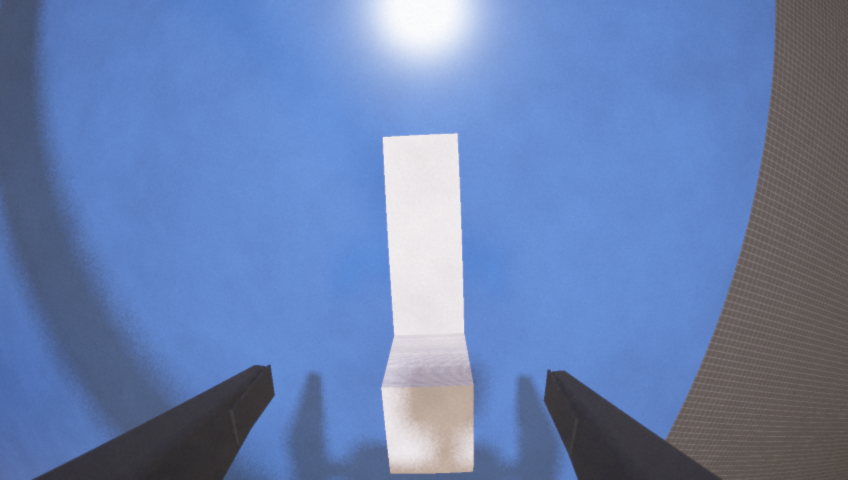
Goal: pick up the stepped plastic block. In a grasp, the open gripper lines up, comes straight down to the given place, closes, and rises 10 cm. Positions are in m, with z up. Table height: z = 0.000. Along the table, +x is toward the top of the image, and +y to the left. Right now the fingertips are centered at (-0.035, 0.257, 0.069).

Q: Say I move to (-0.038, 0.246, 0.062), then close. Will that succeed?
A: Yes

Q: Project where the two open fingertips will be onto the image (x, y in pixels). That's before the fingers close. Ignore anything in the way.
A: (305, 379) and (566, 380)
